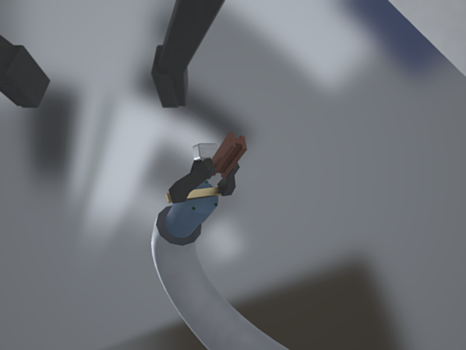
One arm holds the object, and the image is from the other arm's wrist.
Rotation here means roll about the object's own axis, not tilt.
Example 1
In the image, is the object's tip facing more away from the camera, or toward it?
toward
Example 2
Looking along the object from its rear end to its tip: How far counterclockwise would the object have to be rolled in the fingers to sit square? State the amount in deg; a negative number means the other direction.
-18
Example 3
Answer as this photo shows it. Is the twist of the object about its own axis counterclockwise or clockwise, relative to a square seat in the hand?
clockwise
